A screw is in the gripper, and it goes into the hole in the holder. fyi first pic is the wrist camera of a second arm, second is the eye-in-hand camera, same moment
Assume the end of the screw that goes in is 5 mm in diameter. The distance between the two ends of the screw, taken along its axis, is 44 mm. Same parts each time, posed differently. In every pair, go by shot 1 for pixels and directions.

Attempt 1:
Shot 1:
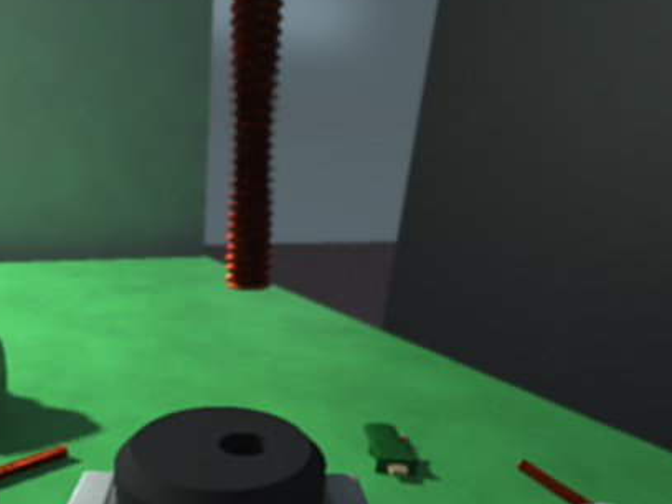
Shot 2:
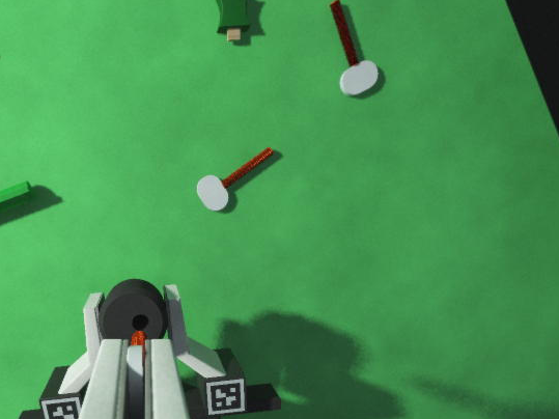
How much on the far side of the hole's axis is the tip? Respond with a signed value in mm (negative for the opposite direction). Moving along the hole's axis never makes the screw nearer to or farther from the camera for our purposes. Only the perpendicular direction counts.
0.0

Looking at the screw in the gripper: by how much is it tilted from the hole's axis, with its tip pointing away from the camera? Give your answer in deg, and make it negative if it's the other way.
0

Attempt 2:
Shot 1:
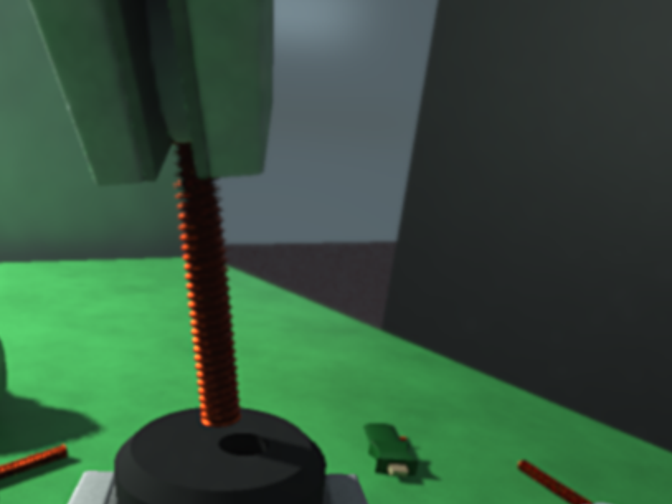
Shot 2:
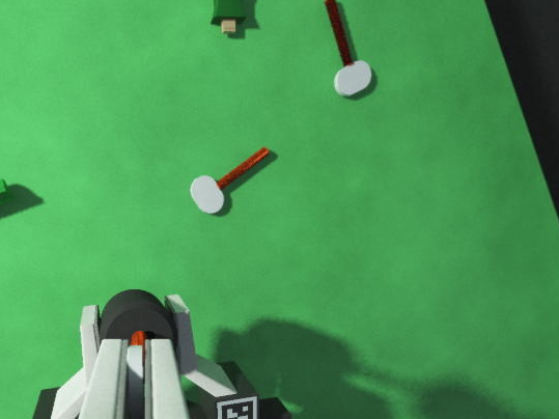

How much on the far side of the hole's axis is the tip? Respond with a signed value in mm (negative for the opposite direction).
1.9

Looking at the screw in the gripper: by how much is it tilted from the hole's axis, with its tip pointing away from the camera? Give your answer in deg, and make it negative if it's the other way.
0

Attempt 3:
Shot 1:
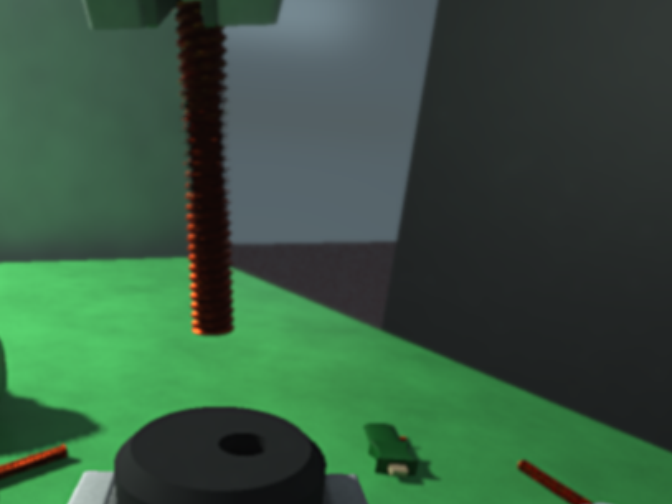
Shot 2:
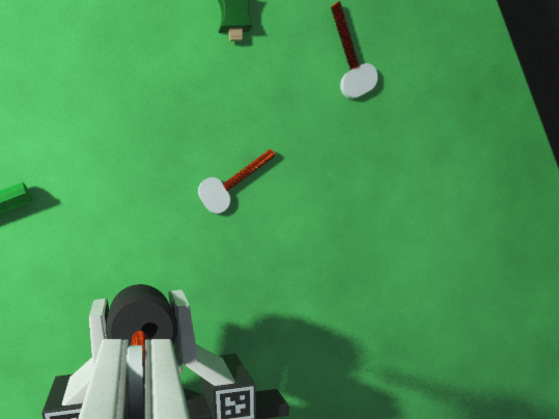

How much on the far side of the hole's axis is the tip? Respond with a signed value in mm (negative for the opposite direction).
2.0

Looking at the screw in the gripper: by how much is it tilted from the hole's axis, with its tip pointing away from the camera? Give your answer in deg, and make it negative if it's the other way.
0

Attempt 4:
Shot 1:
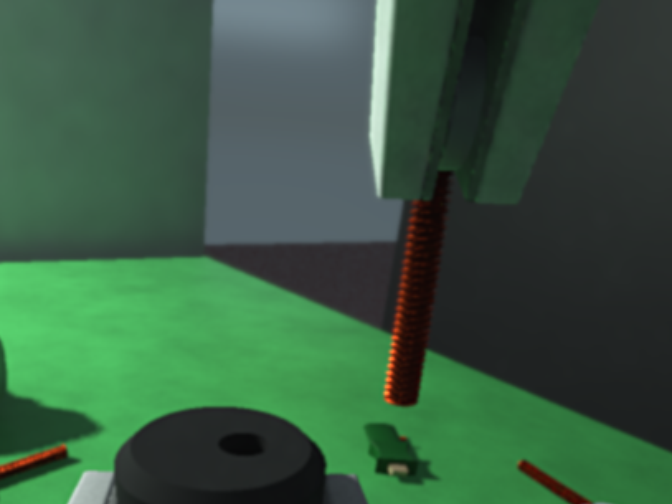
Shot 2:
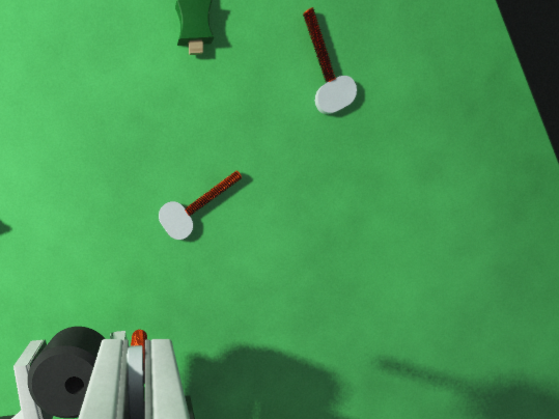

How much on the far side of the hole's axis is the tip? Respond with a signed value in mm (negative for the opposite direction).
17.8

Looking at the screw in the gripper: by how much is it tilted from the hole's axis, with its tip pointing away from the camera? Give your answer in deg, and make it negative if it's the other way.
0

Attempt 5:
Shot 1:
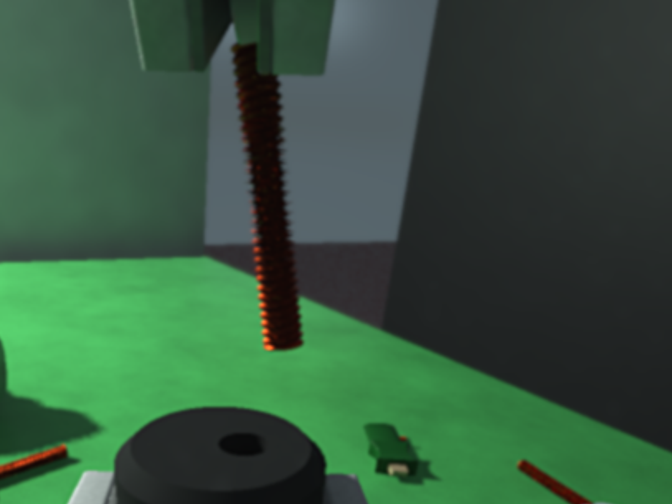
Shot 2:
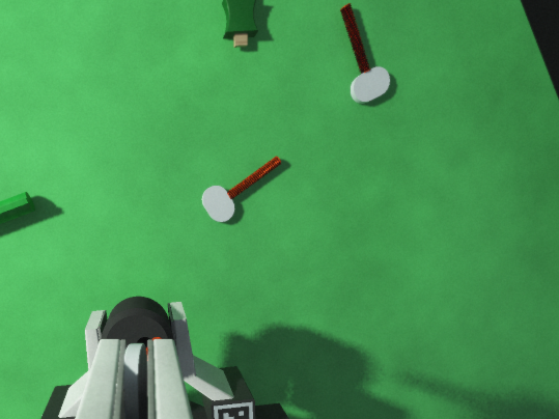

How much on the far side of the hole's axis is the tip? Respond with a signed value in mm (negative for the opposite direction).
3.9

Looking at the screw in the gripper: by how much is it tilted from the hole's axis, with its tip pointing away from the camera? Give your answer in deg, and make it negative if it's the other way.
-4
